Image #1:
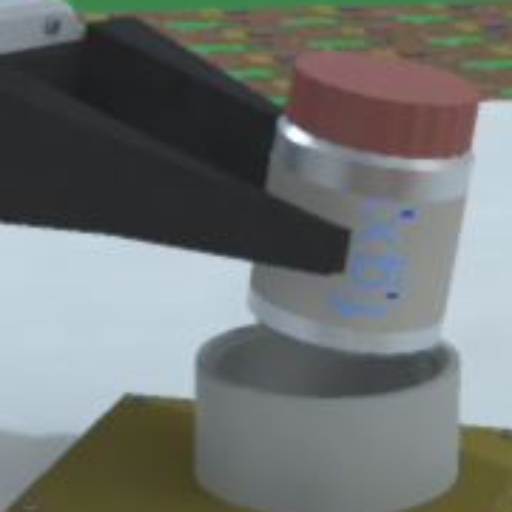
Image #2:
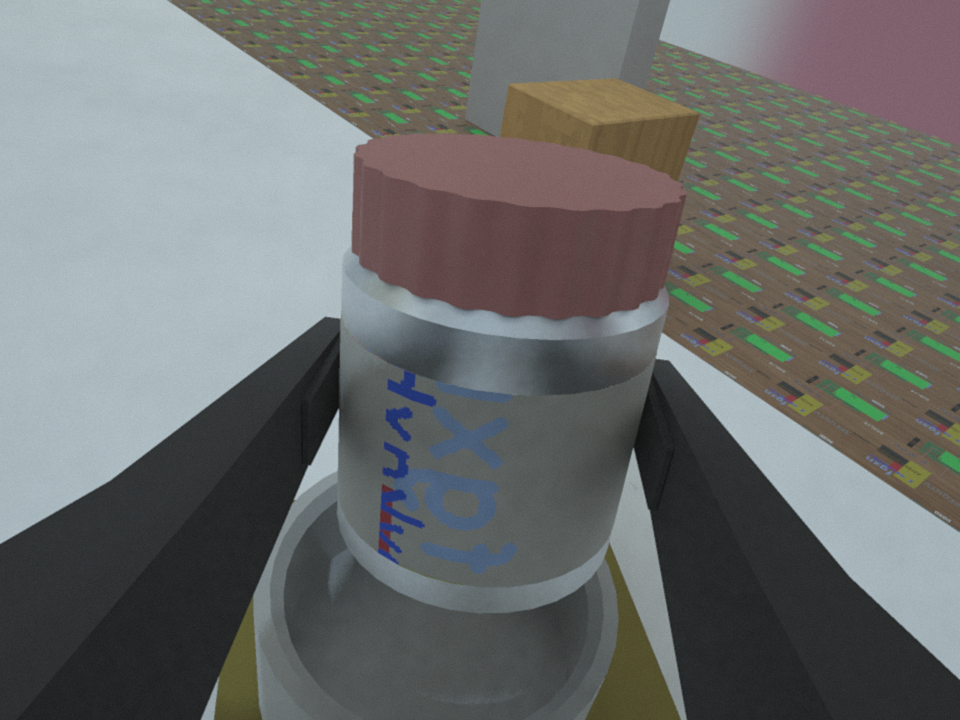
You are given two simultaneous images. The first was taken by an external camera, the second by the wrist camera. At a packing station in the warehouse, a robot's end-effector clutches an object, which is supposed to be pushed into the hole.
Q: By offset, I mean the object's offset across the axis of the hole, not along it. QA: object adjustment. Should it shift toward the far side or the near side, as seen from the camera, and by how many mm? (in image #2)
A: Near side, 5.5 mm
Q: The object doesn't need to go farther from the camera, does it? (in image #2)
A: No, it doesn't.
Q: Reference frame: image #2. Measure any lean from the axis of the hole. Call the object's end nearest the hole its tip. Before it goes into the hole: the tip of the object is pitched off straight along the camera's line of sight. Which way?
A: Toward the lens
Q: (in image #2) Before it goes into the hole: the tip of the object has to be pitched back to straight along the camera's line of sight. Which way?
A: Away from the lens
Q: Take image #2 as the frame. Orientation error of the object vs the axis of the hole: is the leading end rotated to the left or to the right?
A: right
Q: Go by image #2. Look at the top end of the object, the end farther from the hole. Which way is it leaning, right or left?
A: Left
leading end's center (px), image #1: [342, 324]
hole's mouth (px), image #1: [328, 356]
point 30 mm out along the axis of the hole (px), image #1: [330, 226]
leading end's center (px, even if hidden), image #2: [473, 517]
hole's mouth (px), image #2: [441, 576]
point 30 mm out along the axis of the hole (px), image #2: [467, 443]
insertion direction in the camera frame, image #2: [-0.15, 0.80, 0.58]
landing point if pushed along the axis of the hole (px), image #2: [465, 553]
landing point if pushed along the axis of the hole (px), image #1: [341, 365]
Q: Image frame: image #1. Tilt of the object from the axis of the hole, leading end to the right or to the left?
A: left
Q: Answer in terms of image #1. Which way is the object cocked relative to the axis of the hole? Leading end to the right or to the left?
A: left
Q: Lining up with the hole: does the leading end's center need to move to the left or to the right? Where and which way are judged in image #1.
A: left
